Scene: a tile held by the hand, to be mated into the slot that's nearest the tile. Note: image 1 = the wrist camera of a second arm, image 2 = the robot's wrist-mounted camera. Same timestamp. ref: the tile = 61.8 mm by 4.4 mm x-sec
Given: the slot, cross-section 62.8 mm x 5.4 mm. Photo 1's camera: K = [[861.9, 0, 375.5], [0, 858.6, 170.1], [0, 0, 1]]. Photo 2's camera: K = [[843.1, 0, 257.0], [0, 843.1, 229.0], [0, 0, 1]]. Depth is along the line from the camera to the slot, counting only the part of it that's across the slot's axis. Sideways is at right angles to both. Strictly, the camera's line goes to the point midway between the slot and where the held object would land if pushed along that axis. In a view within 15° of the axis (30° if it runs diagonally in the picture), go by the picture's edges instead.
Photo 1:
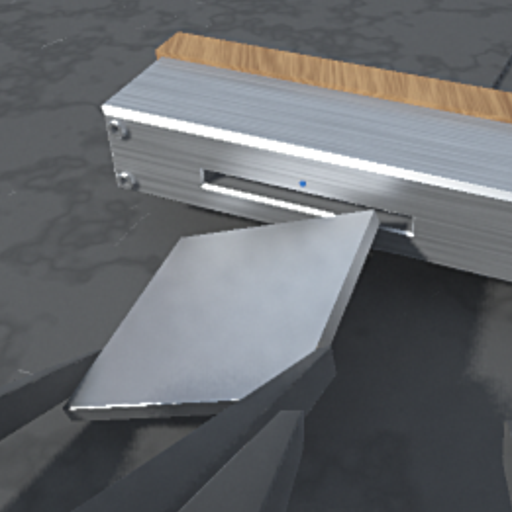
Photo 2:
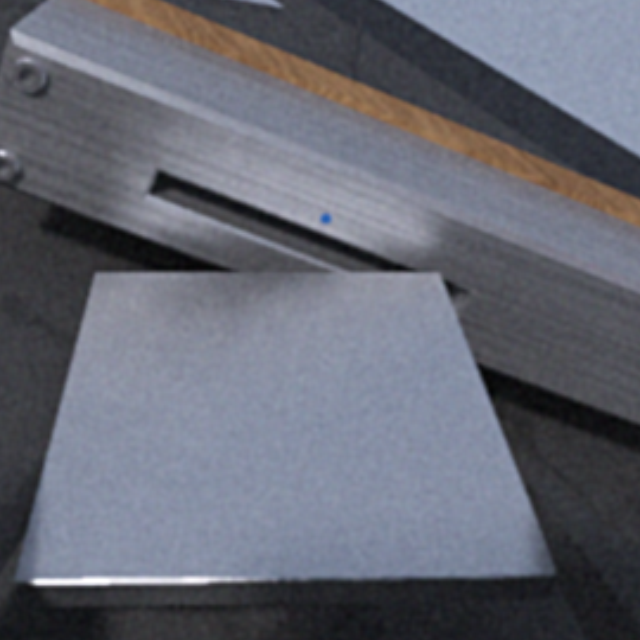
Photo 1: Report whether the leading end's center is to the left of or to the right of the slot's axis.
left
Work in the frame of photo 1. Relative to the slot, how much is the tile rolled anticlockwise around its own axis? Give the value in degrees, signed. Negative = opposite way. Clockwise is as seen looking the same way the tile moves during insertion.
21
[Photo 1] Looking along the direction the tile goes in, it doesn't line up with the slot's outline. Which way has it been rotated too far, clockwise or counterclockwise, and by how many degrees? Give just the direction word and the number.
counterclockwise 21
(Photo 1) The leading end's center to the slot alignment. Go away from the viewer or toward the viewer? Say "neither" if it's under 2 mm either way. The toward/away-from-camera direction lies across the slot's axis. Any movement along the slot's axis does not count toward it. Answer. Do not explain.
toward
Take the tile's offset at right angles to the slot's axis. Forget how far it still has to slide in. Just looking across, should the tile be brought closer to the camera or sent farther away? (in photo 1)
closer
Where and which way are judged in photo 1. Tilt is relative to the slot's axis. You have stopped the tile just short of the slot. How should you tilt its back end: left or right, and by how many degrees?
Left, 5°
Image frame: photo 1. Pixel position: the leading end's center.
x=276, y=230
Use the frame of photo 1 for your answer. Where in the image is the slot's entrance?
x=303, y=201
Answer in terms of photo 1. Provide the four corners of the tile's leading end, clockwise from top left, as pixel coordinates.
x=181, y=237, x=374, y=209, x=380, y=222, x=187, y=249
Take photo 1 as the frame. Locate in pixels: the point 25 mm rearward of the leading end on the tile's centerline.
x=242, y=289
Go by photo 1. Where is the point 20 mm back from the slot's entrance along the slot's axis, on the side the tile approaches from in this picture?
x=272, y=244
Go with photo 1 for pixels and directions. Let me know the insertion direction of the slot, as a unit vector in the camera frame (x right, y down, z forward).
[0.33, -0.53, 0.78]
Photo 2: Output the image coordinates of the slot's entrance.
x=312, y=245
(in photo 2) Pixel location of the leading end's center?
x=267, y=282
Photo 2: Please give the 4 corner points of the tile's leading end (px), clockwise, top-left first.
x=95, y=272, x=438, y=272, x=435, y=292, x=97, y=293
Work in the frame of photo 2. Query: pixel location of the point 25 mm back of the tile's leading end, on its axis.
x=273, y=370
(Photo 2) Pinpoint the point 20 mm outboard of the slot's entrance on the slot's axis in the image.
x=312, y=303
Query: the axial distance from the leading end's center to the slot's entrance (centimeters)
0.66
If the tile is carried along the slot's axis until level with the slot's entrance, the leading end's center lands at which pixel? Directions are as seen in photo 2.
x=269, y=264
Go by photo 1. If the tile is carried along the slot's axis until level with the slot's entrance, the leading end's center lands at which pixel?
x=285, y=216
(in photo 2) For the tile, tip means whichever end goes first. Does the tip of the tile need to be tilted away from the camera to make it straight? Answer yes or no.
yes
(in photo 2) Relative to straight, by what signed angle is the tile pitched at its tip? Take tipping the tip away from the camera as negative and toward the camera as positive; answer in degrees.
+2°
